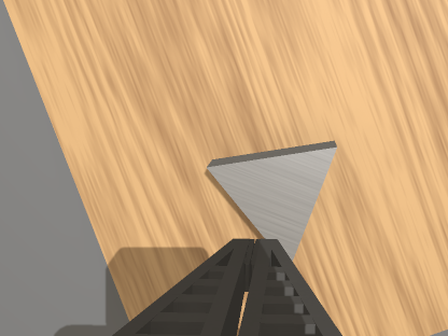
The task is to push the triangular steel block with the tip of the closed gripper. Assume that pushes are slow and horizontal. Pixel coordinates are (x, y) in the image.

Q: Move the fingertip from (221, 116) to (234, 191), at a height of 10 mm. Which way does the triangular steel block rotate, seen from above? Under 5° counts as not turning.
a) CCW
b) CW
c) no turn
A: a
